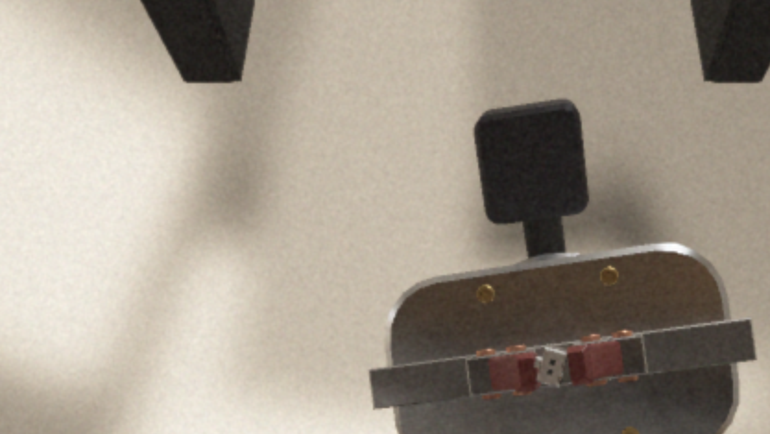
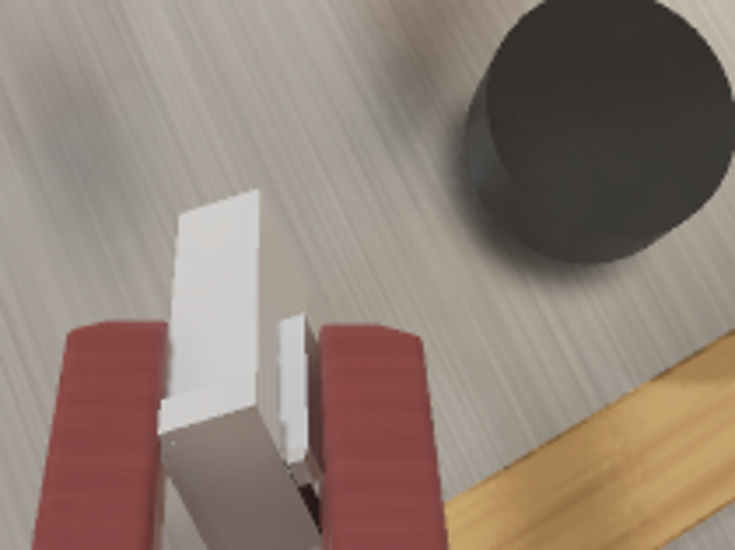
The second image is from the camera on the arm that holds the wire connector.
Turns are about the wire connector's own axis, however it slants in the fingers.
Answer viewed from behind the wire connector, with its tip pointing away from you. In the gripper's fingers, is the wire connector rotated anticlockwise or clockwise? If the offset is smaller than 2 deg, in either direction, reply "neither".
Anticlockwise
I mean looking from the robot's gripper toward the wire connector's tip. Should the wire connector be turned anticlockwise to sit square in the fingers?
No
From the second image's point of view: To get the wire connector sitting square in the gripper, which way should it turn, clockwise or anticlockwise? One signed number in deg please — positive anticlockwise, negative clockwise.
-22
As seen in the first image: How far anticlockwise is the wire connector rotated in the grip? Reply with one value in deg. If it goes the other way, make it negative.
-22
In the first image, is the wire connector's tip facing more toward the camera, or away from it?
Toward
